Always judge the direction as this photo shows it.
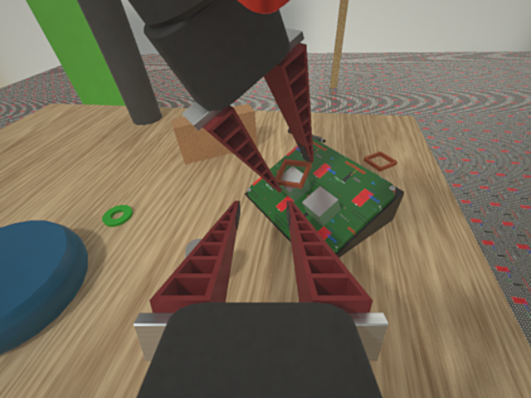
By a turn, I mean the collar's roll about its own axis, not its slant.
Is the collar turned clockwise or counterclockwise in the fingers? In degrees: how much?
29.0° counterclockwise
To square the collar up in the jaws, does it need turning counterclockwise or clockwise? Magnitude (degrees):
29.0° clockwise
